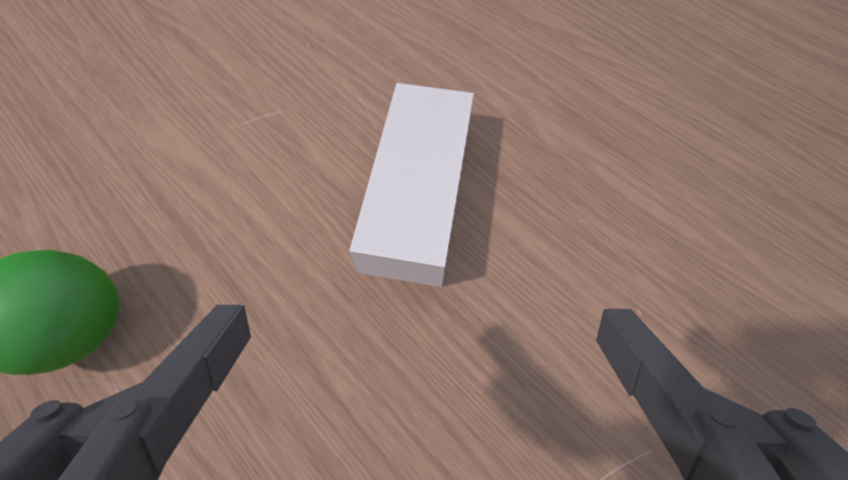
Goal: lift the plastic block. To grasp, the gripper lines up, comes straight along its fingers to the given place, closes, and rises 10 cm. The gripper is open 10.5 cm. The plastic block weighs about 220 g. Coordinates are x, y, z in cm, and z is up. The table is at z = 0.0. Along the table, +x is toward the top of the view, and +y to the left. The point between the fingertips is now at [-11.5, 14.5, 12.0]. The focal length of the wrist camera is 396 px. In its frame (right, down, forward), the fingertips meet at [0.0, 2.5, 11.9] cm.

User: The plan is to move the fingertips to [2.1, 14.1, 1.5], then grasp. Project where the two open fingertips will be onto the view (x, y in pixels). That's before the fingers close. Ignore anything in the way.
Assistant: [353, 161] and [506, 162]

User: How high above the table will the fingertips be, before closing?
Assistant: 1.5 cm

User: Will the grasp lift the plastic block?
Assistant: Yes.

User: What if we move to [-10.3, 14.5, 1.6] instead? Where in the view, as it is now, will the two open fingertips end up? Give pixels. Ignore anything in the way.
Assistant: [327, 344] and [518, 346]

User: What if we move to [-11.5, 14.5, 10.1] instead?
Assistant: [269, 334] and [577, 337]
